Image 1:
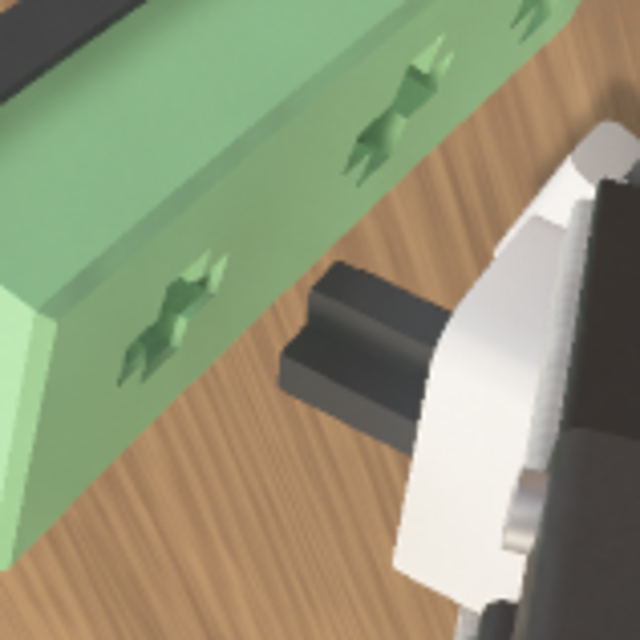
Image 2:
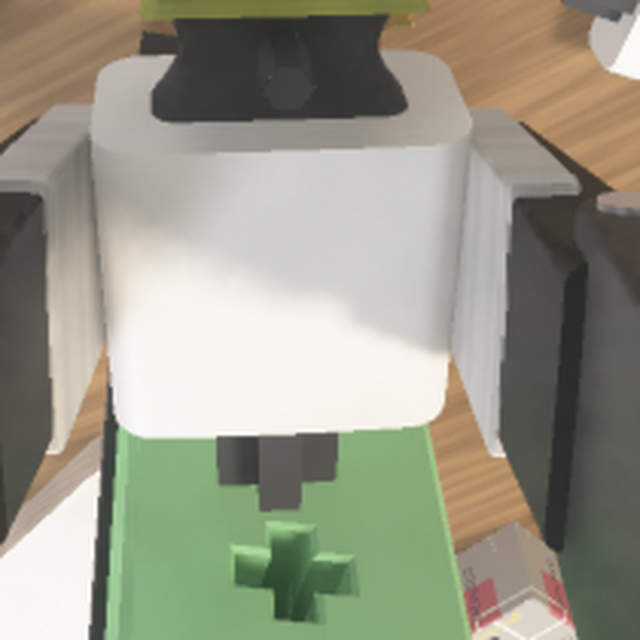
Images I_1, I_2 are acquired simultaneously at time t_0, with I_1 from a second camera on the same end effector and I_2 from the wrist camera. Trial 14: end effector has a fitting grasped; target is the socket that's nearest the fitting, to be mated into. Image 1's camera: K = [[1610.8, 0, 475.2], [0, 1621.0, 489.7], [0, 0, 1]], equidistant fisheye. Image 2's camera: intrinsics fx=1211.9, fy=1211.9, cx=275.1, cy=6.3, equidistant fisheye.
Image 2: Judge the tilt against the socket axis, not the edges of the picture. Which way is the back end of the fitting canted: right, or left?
It's canted left.

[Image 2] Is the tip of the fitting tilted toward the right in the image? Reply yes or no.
yes

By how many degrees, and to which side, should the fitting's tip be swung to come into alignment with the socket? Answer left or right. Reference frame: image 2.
12.0 degrees, left

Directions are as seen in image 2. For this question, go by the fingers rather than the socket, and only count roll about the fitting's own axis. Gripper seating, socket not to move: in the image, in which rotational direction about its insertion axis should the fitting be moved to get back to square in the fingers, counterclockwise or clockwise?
Clockwise

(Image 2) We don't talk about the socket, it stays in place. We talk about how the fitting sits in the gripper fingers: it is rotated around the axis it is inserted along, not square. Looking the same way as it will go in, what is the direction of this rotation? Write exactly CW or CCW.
CCW

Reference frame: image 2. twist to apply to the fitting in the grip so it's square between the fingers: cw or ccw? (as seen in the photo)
cw

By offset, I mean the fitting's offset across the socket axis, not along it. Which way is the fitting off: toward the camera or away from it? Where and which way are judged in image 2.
Away from the camera, 4.3 mm.

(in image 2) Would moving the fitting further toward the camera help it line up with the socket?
Yes

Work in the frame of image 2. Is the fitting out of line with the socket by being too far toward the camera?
No

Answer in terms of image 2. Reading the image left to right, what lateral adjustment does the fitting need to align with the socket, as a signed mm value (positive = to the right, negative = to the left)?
+6.0 mm

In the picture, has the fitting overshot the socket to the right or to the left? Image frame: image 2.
It has overshot to the left.
